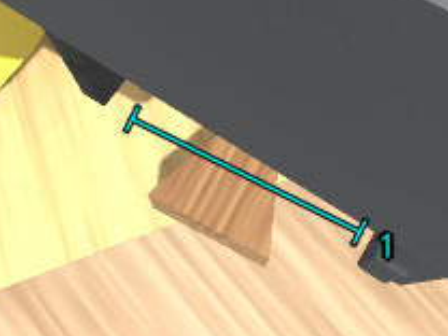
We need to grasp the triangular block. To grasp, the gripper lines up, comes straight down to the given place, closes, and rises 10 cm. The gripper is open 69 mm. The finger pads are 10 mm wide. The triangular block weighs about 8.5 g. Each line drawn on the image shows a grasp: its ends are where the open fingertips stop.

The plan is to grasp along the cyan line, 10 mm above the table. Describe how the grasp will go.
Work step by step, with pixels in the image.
Open fingertips: (132, 119) and (359, 232)
Way in: clear.
The fingers overlap it by 7 mm from their tips.
Width at the pads: 25 mm
Once gripped, the pads press on it about 20° from head-on.
Weight: about 8.5 g
Center of mass: (234, 180), 2 mm horizontally from the middle of where it's gripped
The pads can hold that.
Answer: It's held firmly, and lifts cleanly.
